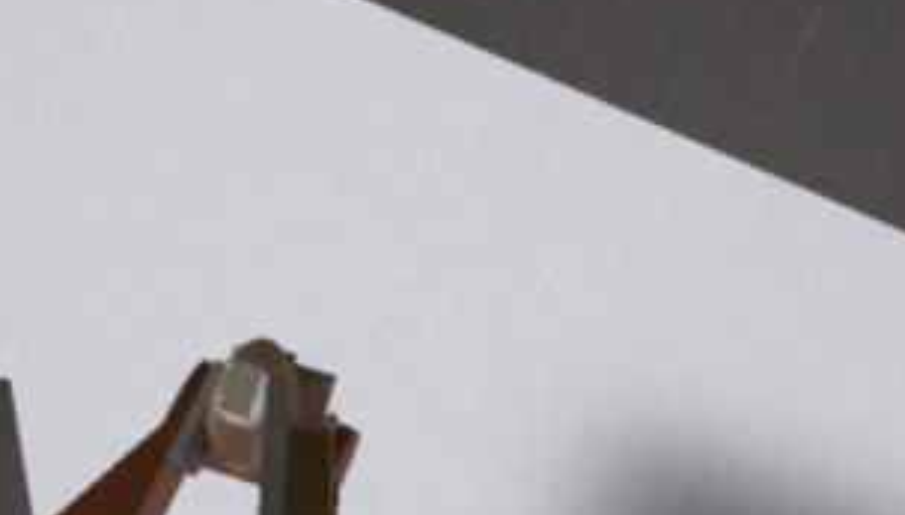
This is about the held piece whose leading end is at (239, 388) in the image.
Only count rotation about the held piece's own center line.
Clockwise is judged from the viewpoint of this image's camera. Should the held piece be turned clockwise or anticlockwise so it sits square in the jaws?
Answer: Clockwise
